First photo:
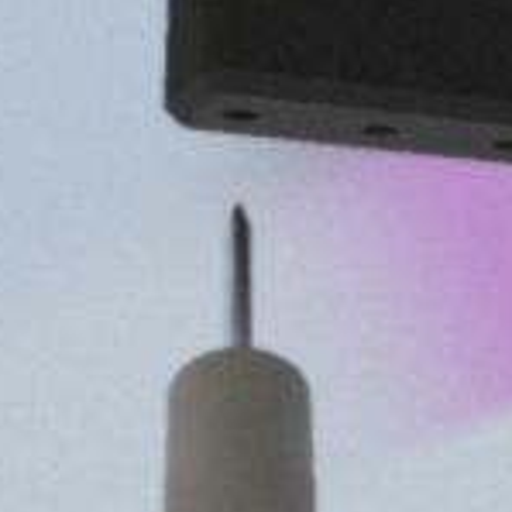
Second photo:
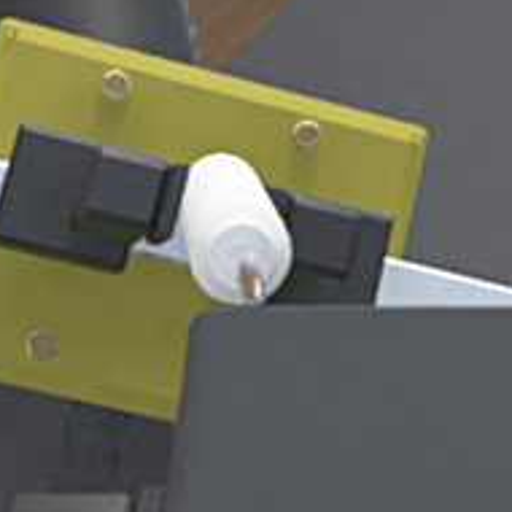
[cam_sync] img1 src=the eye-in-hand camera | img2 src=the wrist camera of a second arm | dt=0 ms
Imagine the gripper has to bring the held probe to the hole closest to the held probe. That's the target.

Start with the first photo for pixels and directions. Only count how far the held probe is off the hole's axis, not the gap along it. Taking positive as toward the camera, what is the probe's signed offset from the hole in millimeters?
+2.3 mm
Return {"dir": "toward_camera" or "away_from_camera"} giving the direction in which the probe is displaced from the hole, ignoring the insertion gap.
{"dir": "toward_camera"}
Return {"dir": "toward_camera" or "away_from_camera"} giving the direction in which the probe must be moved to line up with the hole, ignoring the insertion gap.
{"dir": "away_from_camera"}
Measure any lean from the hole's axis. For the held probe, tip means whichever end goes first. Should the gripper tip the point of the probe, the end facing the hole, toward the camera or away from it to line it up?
Toward the camera
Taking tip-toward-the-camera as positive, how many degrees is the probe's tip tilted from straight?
-38 degrees
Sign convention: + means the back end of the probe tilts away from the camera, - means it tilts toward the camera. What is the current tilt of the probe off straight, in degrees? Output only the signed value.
-38
